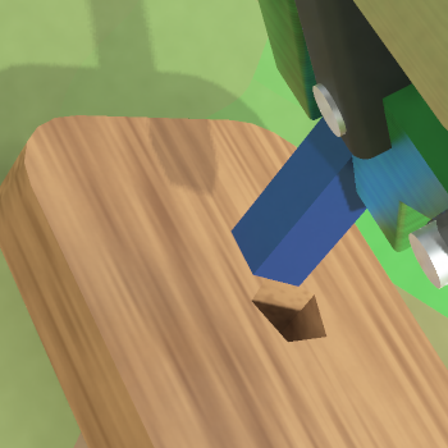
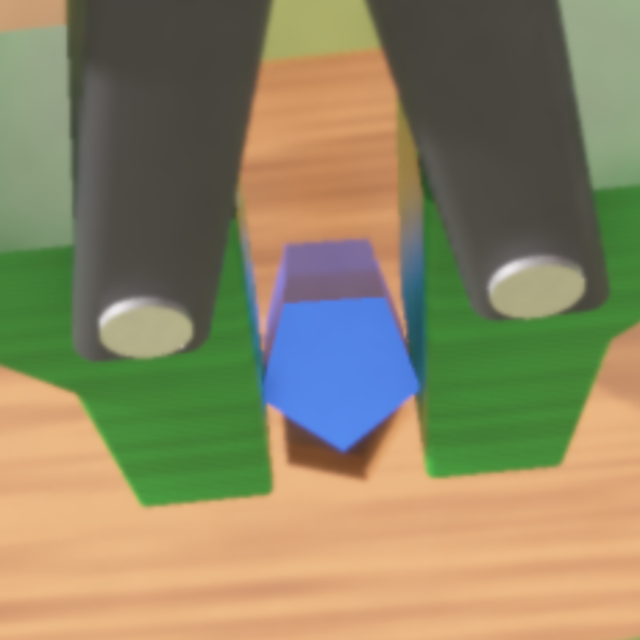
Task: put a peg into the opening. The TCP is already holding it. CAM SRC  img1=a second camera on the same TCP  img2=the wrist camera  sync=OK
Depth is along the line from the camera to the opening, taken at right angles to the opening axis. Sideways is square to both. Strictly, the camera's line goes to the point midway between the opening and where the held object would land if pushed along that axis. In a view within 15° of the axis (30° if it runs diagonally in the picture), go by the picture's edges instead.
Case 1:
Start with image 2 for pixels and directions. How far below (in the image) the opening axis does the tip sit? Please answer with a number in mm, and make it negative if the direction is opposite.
-11

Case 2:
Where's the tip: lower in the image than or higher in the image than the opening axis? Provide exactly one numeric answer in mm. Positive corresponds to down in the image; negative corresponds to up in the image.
-11

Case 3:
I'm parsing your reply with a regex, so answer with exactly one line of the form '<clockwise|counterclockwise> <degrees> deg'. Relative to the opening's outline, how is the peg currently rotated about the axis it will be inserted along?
clockwise 20 deg

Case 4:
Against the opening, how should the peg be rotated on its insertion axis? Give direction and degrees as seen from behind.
Anticlockwise 20°
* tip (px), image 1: [269, 252]
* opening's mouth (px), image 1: [290, 309]
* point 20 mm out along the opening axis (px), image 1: [383, 199]
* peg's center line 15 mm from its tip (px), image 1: [346, 160]
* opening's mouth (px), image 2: [340, 418]
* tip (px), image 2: [330, 297]
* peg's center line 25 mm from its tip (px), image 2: [337, 362]
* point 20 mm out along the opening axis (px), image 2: [351, 480]
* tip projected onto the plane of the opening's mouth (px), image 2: [325, 273]
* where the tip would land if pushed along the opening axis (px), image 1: [217, 317]
